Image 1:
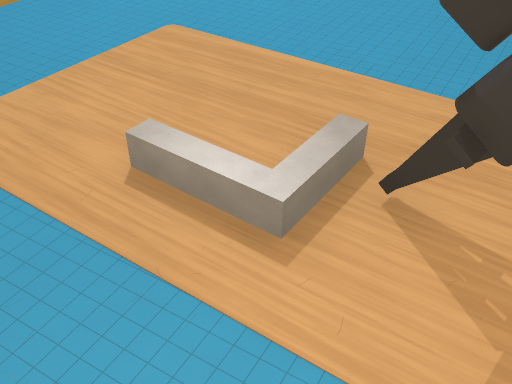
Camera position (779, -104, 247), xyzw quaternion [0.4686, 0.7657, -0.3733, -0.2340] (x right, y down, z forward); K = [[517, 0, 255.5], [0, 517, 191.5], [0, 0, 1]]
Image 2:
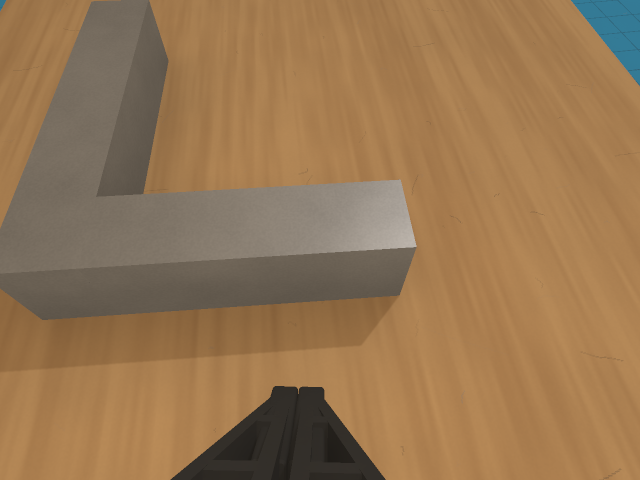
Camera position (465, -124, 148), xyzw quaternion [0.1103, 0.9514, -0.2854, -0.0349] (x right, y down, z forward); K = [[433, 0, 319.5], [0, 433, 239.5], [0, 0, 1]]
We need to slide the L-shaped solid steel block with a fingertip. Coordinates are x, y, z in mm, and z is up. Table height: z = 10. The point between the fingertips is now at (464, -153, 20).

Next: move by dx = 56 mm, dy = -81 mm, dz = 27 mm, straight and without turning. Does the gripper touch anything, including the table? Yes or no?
Yes

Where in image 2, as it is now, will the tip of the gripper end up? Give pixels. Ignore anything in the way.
(68, 164)

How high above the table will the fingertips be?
37 mm
